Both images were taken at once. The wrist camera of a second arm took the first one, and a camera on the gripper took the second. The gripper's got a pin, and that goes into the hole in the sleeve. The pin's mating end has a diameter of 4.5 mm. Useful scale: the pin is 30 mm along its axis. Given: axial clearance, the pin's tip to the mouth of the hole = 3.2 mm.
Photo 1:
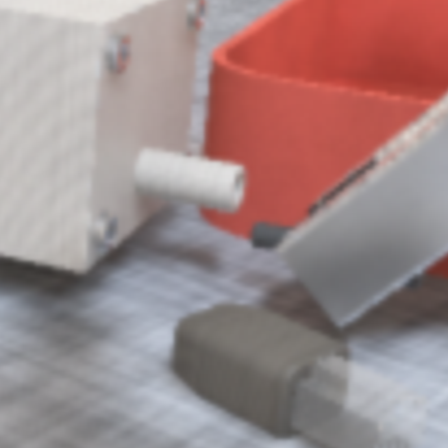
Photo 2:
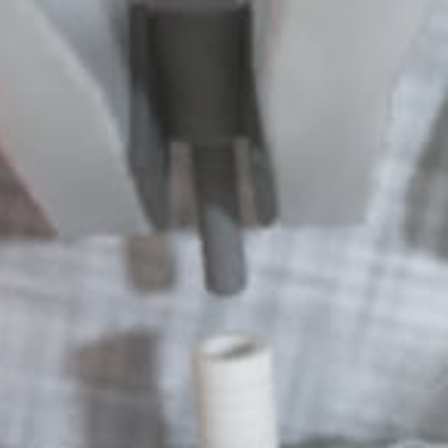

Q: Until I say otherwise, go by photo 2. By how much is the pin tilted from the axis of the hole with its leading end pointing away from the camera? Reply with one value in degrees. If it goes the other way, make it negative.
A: 1
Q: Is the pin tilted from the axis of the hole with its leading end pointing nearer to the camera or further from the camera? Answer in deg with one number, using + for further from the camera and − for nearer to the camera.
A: 1
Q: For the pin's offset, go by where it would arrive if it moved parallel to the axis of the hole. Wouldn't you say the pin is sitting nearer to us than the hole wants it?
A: No
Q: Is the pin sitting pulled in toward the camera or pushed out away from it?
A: Pushed out away from the camera, 7.6 mm.
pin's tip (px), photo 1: (252,233)
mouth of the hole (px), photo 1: (238,189)
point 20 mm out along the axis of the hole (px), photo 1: (351,210)
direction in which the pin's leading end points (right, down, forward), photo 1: [-0.95, -0.13, 0.29]
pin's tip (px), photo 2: (226,291)
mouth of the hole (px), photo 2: (229,346)
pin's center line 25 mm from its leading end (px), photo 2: (202,52)
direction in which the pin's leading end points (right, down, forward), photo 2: [0.05, 0.89, 0.46]
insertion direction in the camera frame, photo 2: [0.04, 0.90, 0.44]
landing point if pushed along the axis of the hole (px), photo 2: (229,319)
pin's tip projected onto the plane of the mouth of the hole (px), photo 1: (235,230)
